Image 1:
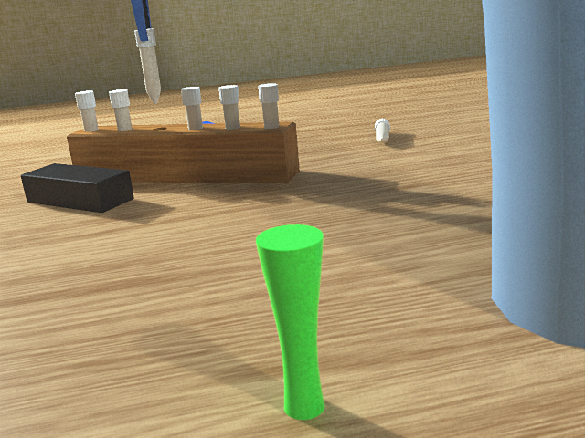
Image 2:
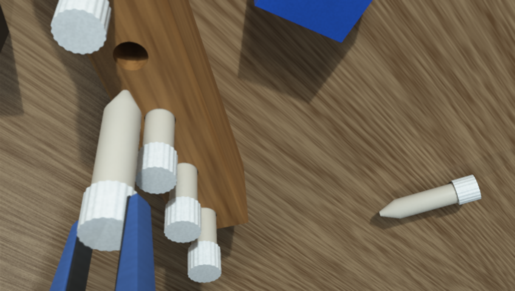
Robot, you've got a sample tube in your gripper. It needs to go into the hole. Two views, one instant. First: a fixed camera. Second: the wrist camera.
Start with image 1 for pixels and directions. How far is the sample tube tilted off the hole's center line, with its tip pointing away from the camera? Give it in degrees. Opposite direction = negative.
-0.1
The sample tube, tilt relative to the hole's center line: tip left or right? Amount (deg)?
left, 0.1°
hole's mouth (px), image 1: (159, 129)
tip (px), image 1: (155, 103)
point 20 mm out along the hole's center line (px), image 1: (155, 101)
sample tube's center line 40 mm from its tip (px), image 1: (146, 45)
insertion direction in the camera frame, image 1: [0.08, 0.93, 0.35]
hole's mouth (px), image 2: (130, 56)
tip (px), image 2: (125, 93)
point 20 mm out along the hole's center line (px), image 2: (125, 96)
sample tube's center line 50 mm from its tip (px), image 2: (106, 233)
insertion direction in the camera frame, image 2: [-0.08, -0.70, 0.71]
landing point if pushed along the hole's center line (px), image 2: (130, 56)
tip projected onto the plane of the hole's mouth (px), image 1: (159, 129)
